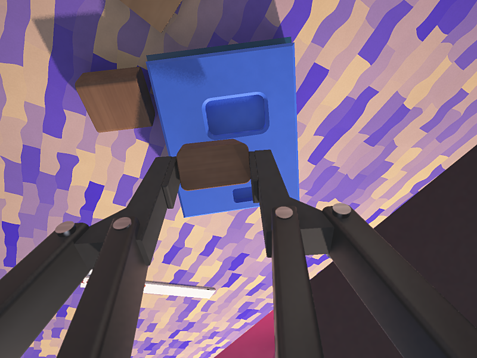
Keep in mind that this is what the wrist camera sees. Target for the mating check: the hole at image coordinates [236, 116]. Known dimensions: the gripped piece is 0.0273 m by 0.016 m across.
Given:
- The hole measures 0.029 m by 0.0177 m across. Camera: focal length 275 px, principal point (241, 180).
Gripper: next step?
Tilt the gripped piece's back end 5 degrees to the left and 12 degrees further from the camera, pivoting on its leading end. Roll it 3 degrees anticlockwise, as seen from its back end. Move the gripped piece 14.1 mm to the right and 16.4 mm nearer to the camera. Then slide it straight in.
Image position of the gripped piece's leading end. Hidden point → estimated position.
(211, 157)
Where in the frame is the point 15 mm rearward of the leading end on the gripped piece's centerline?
(212, 162)
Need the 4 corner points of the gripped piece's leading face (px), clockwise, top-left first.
(180, 144), (237, 138), (240, 170), (184, 177)
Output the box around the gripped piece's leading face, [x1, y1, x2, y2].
[180, 138, 240, 177]
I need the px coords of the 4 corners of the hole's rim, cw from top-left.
(203, 102), (264, 94), (267, 130), (209, 138)
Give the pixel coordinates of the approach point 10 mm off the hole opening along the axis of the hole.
(237, 121)
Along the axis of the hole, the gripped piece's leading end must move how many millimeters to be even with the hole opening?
Hard to tell from nearly end-on: about 1 to 15 mm. A side view would settle it.
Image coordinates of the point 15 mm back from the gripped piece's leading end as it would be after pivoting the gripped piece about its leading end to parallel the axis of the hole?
(210, 169)
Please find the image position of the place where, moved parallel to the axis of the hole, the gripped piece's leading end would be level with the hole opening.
(211, 151)
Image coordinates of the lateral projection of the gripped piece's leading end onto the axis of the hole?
(237, 121)
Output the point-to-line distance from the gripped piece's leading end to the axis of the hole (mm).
21.6 mm
